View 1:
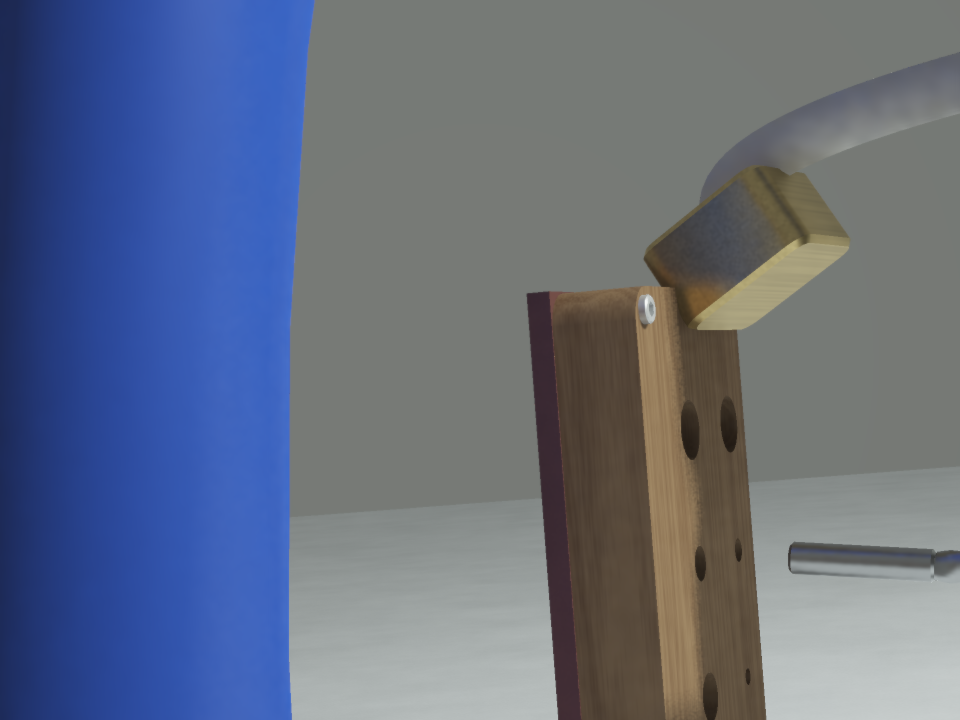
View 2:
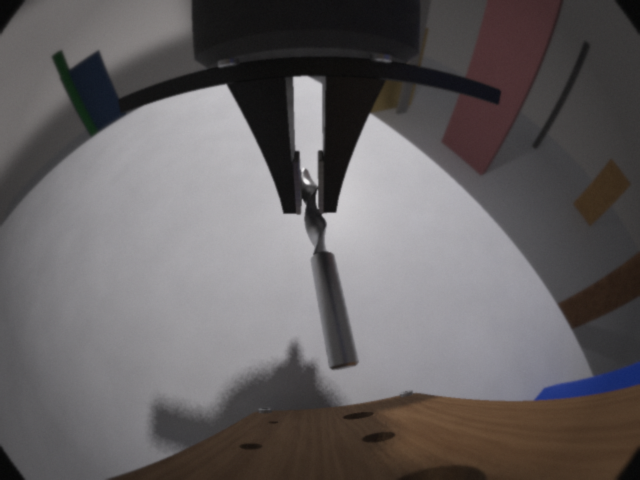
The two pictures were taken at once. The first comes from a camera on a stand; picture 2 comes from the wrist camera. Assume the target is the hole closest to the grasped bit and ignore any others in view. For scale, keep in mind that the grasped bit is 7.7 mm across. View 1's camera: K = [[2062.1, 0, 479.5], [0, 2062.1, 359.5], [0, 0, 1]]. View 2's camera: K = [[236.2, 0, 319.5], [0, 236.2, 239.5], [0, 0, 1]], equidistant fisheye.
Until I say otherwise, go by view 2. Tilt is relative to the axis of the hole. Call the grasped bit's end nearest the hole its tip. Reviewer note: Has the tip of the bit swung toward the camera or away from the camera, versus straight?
The tip has swung 5.0° toward the camera.
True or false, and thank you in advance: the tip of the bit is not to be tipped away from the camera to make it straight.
False
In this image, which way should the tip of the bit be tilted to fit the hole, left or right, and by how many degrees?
Left, 4.5 degrees
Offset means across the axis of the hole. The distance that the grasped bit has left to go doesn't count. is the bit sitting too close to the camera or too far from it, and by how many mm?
too close to the camera, 1 mm
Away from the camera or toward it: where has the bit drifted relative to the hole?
Toward it
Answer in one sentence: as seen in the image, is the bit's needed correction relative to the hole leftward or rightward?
Its needed correction is rightward.
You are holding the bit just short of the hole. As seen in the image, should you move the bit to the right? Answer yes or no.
Yes
